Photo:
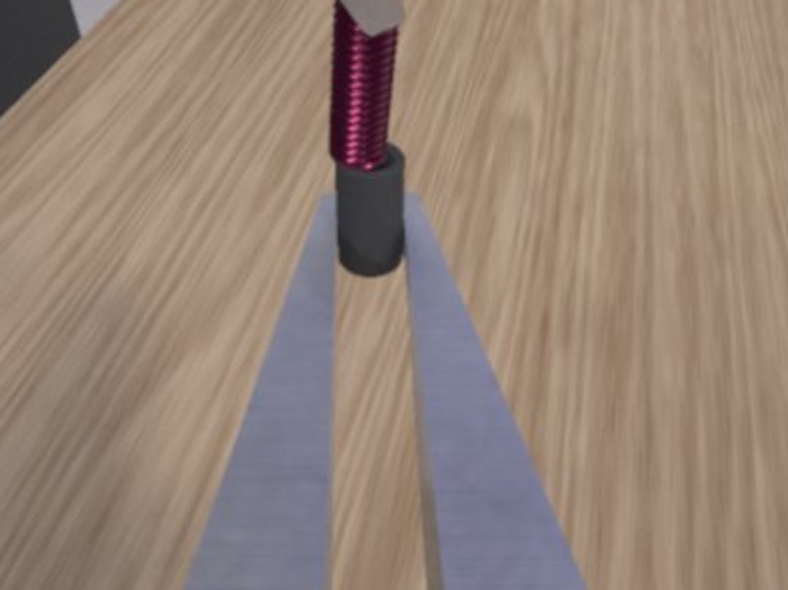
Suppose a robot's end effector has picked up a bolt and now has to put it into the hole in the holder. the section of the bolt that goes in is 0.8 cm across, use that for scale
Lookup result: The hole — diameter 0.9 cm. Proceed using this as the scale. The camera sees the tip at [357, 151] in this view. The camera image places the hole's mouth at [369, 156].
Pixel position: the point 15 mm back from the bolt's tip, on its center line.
[363, 55]
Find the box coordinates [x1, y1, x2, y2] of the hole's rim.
[346, 144, 392, 168]
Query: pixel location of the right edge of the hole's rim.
[392, 155]
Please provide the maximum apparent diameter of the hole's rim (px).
46 px
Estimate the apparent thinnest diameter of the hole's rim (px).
25 px
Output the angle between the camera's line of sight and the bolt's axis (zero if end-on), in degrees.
50°
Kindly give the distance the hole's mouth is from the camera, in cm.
12.6 cm
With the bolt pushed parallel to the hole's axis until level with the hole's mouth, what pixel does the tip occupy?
[359, 276]
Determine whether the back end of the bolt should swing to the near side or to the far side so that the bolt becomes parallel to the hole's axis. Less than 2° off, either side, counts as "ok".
far side
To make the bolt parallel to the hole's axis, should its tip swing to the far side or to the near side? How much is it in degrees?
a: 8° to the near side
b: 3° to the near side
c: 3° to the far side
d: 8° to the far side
a
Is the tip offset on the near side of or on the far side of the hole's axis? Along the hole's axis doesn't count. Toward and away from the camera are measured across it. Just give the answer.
near side
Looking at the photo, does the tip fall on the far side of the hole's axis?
no
